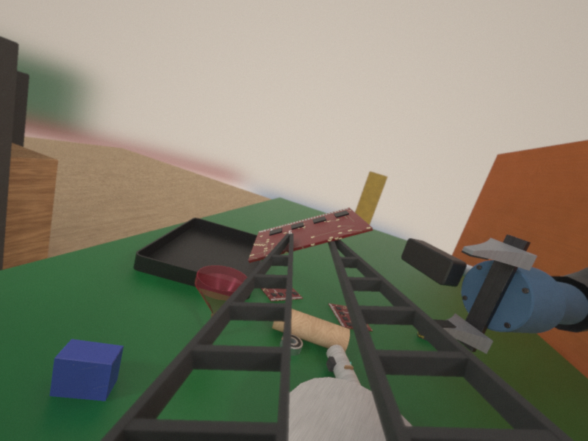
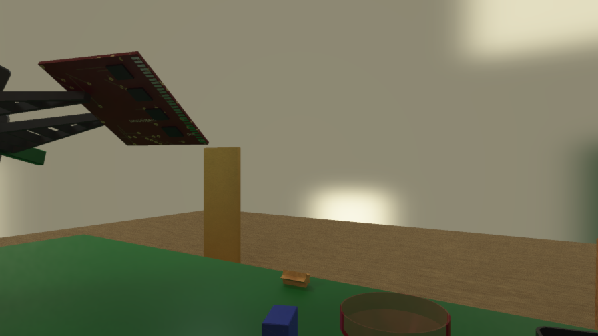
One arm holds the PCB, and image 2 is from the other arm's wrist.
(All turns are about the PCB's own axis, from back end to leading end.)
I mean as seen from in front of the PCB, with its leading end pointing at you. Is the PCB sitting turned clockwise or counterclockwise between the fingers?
clockwise
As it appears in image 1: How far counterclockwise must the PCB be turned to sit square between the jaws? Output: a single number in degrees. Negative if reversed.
-17
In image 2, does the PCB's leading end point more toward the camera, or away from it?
toward
